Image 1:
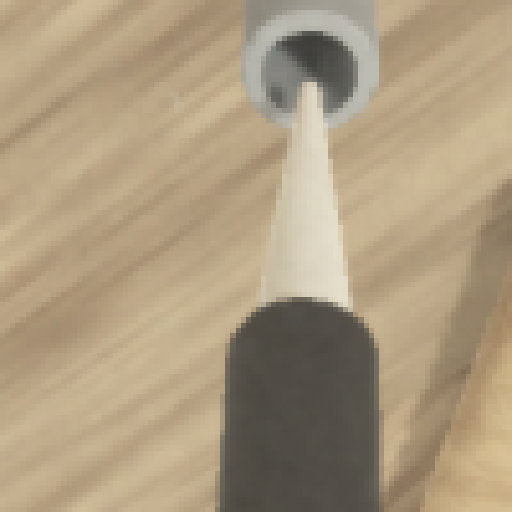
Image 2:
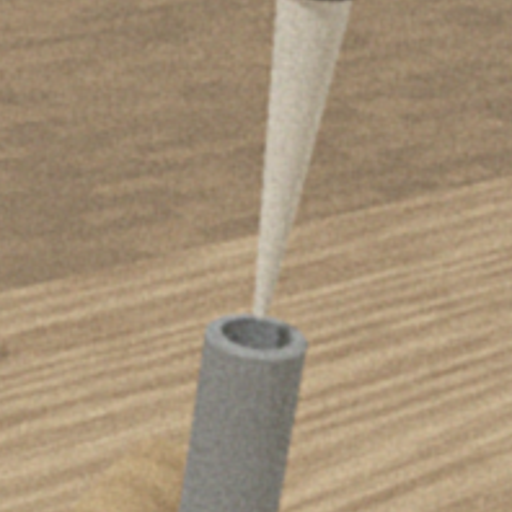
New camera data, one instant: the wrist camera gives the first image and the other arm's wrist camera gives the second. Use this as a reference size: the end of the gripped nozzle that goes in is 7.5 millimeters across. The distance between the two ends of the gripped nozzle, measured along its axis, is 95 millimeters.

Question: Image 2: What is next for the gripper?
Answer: It's lined up and straight, so slide it straight in.
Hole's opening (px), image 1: (309, 74)
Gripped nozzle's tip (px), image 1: (309, 90)
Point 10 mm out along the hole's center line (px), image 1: (309, 143)
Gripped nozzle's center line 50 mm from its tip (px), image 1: (299, 489)
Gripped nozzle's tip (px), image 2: (260, 314)
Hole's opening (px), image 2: (256, 333)
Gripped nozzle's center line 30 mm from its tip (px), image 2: (307, 39)
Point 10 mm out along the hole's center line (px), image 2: (270, 246)
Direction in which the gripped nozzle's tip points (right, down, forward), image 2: [-0.12, 0.81, 0.58]
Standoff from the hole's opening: 2.3 mm
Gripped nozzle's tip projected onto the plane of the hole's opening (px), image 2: (257, 333)
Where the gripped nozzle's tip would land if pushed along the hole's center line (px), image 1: (309, 75)
